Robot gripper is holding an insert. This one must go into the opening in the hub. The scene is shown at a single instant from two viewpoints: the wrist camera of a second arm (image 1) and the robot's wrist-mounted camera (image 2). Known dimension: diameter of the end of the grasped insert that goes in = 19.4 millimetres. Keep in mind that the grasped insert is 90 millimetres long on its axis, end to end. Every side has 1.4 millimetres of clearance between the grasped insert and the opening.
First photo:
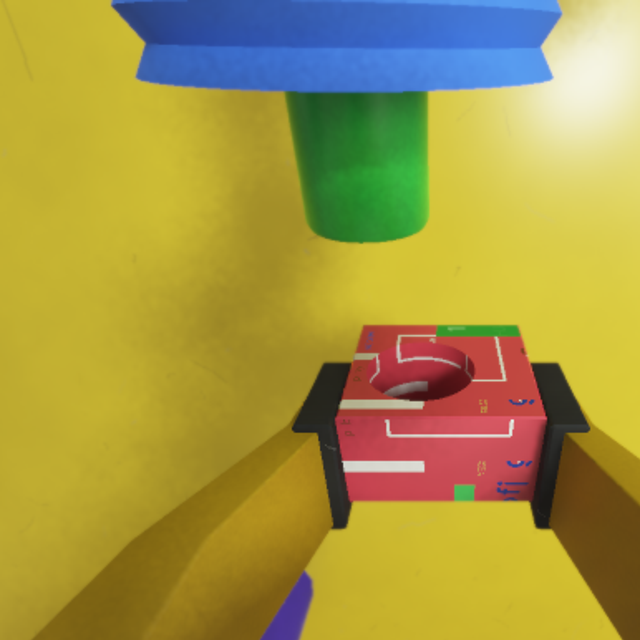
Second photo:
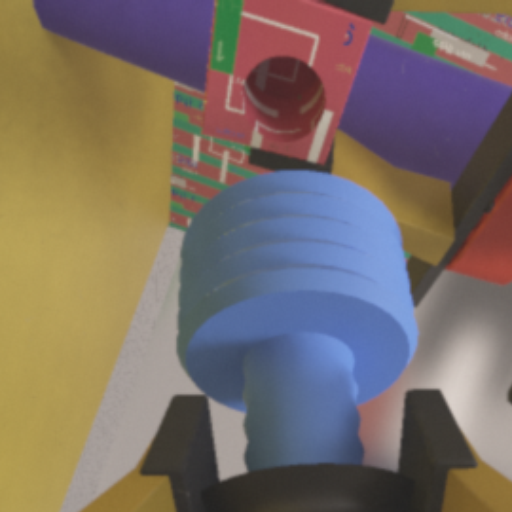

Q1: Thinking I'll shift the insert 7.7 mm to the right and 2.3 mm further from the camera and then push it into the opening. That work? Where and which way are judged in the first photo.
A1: Not yet. Tilt the insert's back end 2.3 degrees further from the camera, pivoting on its tip. Then make that move, and push it straight in.
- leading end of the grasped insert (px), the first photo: [368, 222]
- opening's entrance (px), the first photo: [421, 368]
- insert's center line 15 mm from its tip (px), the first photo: [359, 112]
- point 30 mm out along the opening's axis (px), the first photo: [416, 215]
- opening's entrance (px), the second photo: [283, 102]
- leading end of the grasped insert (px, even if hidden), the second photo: [288, 209]
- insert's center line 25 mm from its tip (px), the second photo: [293, 287]
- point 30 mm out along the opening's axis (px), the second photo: [284, 182]
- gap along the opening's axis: 29.6 mm
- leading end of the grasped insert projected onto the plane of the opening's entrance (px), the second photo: [288, 131]
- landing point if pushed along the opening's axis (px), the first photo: [382, 377]

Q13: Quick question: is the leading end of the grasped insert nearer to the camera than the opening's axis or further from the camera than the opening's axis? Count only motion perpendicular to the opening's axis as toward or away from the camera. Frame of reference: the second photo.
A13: further
